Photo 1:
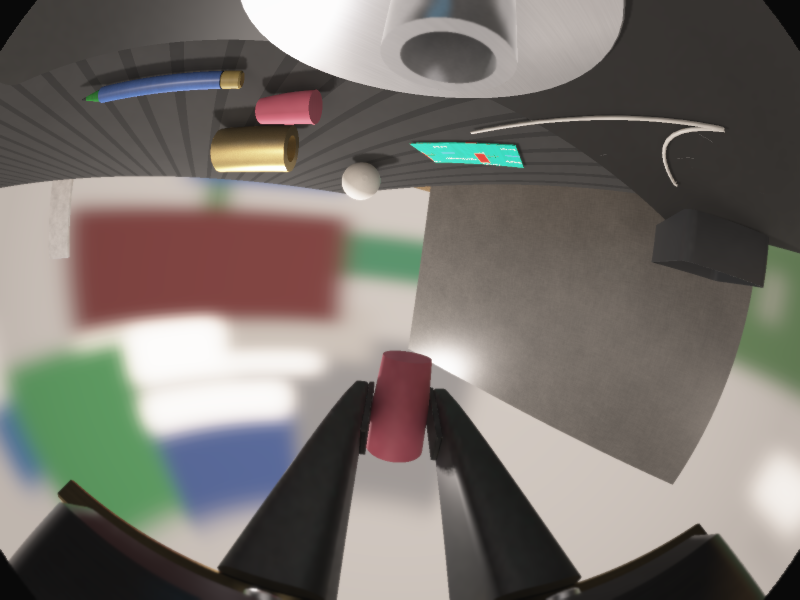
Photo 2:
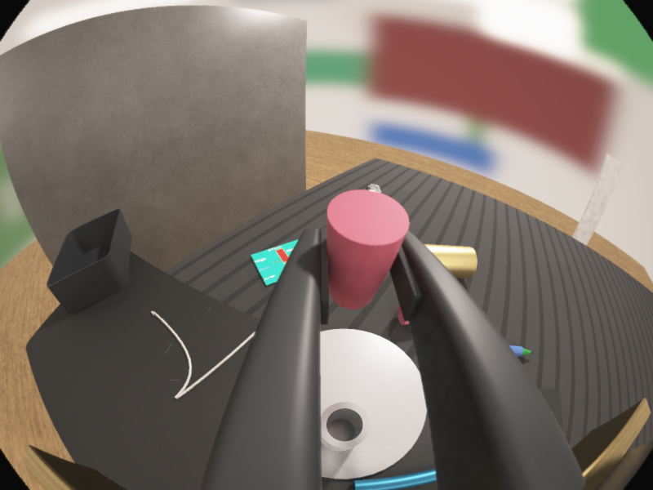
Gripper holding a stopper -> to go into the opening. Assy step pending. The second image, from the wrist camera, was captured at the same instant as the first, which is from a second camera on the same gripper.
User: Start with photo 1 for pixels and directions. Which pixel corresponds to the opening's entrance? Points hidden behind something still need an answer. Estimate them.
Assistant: [448, 60]
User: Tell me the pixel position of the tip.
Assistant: [407, 356]
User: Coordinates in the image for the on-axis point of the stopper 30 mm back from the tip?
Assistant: [395, 435]
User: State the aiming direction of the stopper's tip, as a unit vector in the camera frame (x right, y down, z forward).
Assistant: [0.13, -0.99, -0.04]
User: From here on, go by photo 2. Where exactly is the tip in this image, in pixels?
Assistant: [351, 288]
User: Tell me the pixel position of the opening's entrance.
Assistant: [344, 424]
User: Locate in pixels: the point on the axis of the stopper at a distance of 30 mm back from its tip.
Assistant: [365, 228]
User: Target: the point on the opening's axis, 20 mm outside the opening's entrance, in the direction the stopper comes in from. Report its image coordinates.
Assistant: [348, 418]
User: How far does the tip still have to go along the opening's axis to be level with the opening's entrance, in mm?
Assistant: 77 mm
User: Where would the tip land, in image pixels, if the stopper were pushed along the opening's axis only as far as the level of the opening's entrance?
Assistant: [337, 371]
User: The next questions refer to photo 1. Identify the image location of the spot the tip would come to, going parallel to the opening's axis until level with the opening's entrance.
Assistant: [439, 119]
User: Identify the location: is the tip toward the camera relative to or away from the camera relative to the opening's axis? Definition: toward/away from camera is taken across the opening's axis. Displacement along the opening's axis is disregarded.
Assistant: Away
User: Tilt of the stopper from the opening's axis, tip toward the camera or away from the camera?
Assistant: Away
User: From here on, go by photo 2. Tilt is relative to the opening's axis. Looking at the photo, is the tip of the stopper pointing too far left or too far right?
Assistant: It's pointing too far left.
